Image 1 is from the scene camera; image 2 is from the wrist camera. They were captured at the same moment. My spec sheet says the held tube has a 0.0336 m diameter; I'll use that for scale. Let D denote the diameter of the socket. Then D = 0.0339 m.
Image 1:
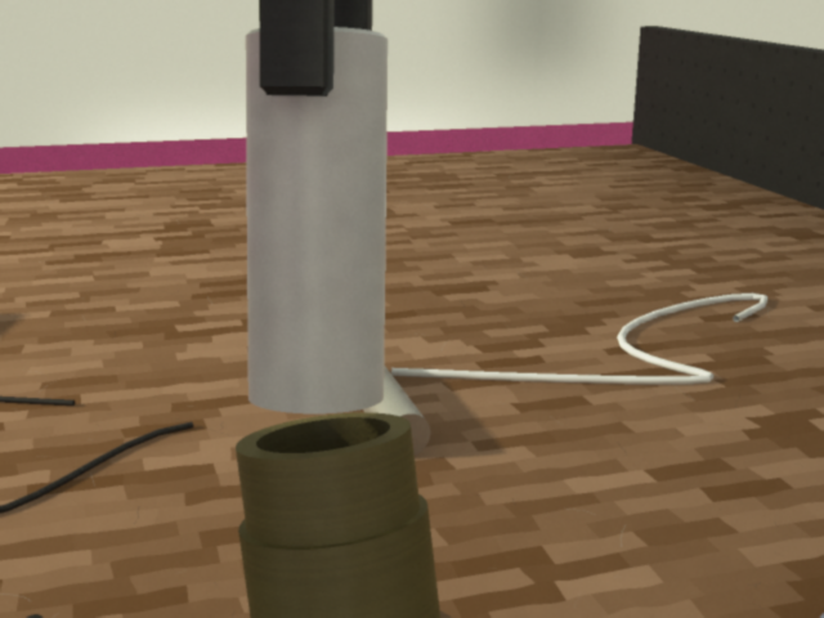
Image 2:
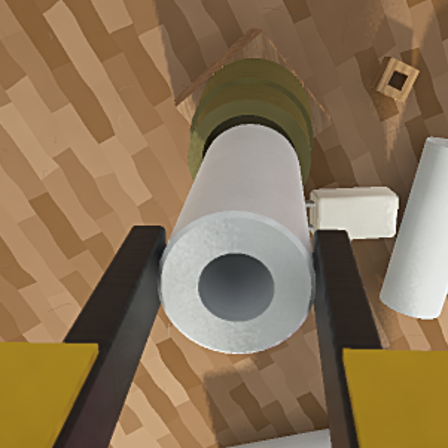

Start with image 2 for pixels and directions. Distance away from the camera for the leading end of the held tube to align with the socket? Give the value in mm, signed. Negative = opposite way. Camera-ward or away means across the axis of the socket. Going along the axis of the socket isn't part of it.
-0.2
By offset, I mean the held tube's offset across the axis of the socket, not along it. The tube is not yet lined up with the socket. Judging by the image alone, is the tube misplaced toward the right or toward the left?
Toward the right
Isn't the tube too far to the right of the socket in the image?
Yes
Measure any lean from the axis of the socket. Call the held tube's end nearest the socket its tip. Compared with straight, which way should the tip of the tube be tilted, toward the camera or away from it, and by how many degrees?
Toward the camera, 7.4°
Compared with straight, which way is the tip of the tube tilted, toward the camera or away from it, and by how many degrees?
Away from the camera, 7.4°
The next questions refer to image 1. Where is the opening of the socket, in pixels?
[323, 434]
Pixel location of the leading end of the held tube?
[316, 397]
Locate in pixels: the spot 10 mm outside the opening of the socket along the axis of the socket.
[318, 395]
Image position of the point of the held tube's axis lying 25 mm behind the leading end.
[316, 297]
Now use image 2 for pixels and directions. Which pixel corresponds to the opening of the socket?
[249, 161]
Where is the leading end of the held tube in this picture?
[251, 173]
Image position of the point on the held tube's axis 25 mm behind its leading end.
[248, 195]
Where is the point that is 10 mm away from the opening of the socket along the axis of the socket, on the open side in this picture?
[248, 172]
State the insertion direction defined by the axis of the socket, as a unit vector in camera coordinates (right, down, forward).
[0.01, -0.53, 0.85]
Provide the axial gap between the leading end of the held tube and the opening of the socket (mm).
9.9
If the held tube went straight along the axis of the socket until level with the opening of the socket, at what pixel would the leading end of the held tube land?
[252, 162]
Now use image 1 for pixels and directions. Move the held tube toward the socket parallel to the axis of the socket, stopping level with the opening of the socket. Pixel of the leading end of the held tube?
[321, 435]
